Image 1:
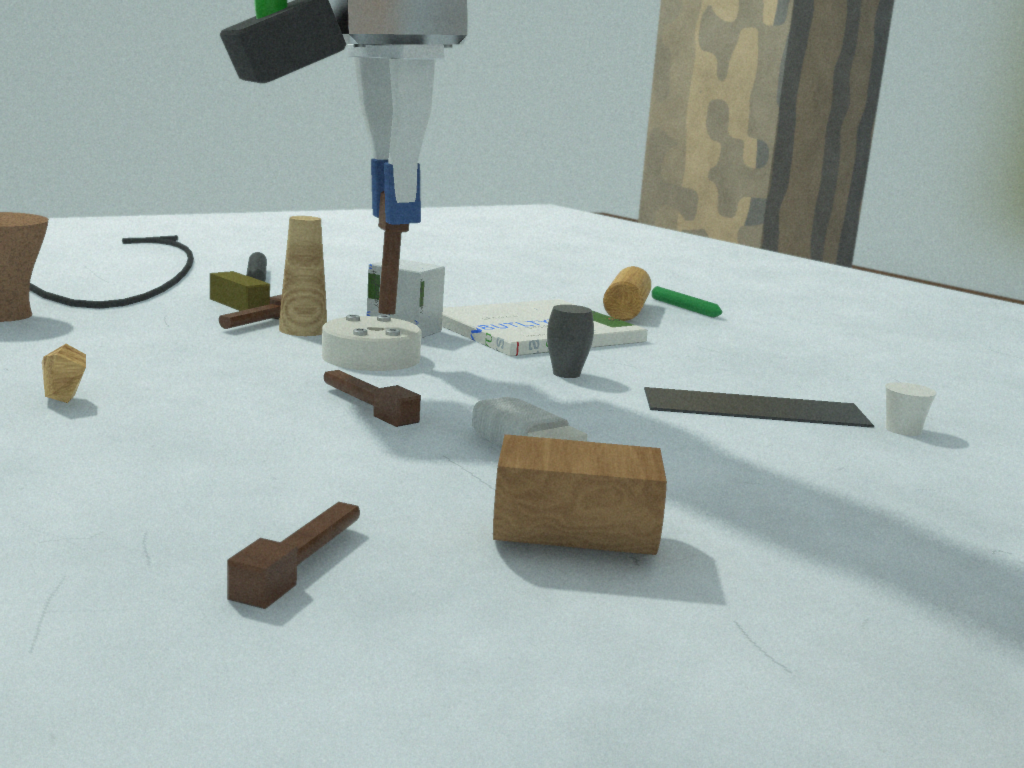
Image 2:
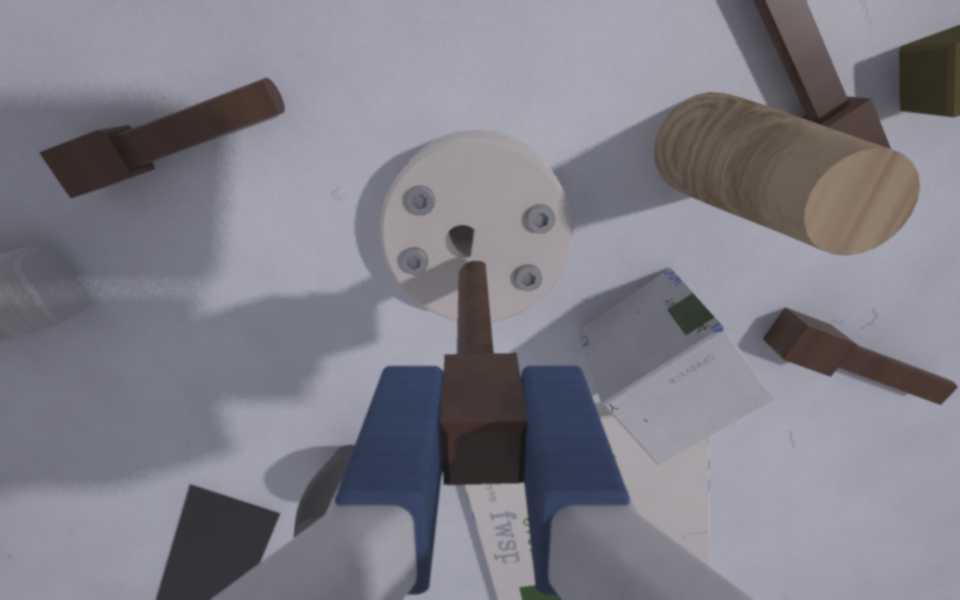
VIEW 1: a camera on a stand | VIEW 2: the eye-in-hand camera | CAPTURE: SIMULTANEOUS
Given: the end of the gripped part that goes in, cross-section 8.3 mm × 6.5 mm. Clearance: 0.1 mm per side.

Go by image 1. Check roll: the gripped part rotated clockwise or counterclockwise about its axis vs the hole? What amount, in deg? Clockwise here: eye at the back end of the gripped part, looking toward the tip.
counterclockwise, 8.7°
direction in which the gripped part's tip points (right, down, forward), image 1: [-0.10, 0.97, 0.22]
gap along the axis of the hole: 6.8 mm
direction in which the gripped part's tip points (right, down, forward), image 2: [-0.03, -0.47, 0.88]
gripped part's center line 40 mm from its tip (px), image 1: [393, 230]
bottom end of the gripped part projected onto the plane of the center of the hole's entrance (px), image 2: [476, 265]
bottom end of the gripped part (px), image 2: [475, 276]
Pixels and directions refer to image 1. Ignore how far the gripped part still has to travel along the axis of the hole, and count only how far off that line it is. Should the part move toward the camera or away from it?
toward
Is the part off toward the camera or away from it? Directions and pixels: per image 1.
away
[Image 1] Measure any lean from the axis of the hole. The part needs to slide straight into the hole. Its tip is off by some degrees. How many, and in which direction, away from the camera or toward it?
3.1 degrees, toward the camera.
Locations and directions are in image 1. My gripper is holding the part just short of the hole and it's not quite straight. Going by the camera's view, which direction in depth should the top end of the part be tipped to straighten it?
Toward the camera
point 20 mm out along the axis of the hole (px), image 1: [377, 287]
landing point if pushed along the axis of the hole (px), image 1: [386, 326]
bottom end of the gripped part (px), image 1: [386, 312]
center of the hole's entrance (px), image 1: [375, 328]
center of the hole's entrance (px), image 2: [462, 242]
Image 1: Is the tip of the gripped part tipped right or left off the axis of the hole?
left
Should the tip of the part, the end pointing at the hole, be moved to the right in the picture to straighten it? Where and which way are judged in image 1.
Yes
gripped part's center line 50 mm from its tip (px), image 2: [482, 421]
